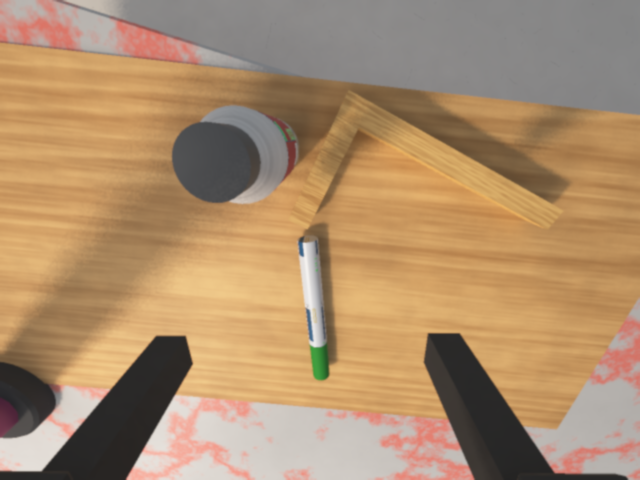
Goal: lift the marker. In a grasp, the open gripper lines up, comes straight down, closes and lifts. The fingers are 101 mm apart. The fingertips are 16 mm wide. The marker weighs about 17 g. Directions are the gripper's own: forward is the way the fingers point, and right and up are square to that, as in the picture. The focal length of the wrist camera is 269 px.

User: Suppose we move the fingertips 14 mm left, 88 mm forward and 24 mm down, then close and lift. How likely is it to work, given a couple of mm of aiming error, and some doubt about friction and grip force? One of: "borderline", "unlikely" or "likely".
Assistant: unlikely
